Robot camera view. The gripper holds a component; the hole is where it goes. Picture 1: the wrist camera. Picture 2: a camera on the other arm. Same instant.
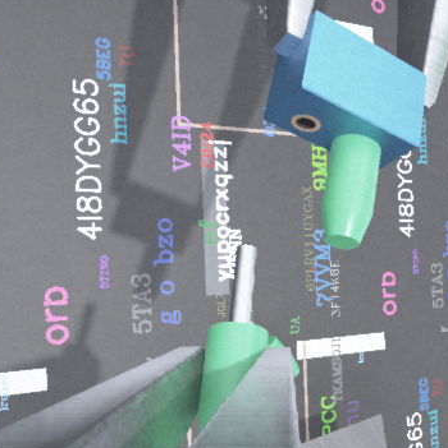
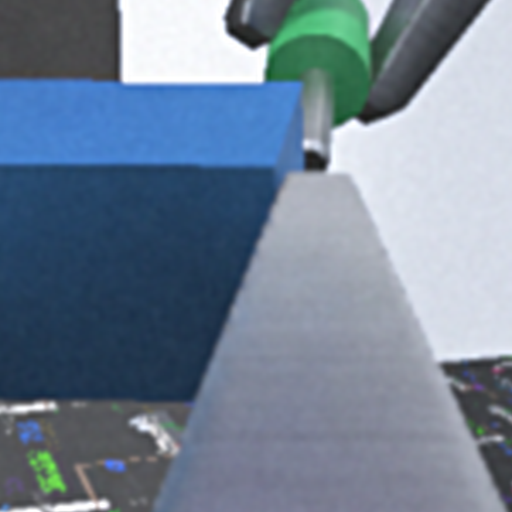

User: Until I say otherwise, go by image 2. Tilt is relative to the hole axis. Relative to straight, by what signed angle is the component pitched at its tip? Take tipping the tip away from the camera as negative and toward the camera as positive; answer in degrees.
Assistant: -5.9°
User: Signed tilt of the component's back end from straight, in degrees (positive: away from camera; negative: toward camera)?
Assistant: -5.9°
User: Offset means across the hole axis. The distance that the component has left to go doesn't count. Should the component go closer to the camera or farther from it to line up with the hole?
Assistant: Closer
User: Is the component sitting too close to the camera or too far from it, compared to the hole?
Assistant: Too far
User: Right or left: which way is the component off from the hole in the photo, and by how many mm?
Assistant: Right, 6.4 mm
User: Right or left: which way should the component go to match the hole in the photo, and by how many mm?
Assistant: Left, 6.4 mm
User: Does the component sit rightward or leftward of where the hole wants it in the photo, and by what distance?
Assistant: Rightward, 6.4 mm
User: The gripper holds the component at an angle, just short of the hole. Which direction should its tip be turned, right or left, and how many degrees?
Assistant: Left, 5.0 degrees
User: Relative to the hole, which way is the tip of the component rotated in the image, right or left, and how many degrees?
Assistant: Right, 5.0 degrees
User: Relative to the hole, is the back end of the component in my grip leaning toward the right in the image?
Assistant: No
